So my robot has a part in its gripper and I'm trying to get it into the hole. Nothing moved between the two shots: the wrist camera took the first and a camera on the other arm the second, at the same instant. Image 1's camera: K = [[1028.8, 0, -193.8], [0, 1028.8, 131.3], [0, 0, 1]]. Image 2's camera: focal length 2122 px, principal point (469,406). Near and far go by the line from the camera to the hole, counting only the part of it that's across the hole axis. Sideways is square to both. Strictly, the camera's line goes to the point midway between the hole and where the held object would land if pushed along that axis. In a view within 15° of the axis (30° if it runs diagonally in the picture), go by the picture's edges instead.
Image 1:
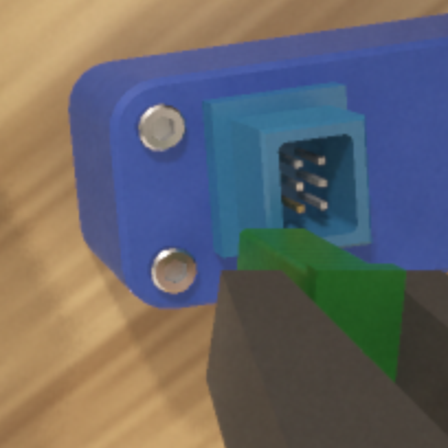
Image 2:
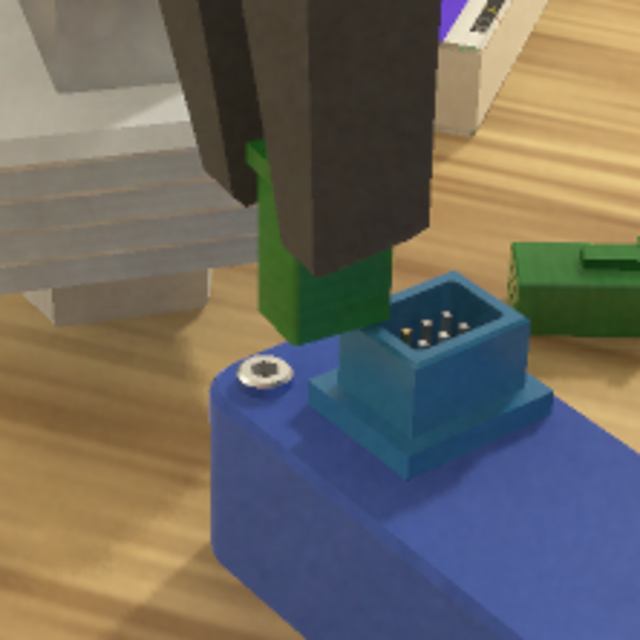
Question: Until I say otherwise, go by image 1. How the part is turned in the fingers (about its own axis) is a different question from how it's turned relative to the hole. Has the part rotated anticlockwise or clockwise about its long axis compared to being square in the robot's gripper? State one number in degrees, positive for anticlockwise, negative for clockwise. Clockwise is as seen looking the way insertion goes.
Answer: 0
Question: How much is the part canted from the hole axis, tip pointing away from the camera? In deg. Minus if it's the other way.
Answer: 0
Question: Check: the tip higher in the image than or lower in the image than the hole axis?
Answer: Lower
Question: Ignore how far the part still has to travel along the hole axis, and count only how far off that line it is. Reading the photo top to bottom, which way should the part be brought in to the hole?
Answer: Toward the top
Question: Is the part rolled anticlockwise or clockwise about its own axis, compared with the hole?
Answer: Clockwise
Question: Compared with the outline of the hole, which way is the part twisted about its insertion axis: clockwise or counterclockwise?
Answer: It's twisted clockwise.
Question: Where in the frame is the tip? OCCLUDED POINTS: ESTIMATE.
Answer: (270,275)
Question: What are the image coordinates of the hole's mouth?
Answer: (318,188)
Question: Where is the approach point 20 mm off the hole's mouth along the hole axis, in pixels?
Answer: (430,239)
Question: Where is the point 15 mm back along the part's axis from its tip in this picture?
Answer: (341,324)
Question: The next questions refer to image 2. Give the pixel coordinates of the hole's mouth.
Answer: (436,314)
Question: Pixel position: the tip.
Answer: (323,315)
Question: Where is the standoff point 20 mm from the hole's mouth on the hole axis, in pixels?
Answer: (448,124)
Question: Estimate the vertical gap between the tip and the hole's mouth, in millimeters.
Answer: 0 mm
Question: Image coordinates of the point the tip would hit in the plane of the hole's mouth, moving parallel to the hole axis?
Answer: (323,317)
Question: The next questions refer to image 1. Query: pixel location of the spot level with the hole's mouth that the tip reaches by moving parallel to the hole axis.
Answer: (269,274)
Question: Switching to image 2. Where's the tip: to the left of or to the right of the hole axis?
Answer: Left
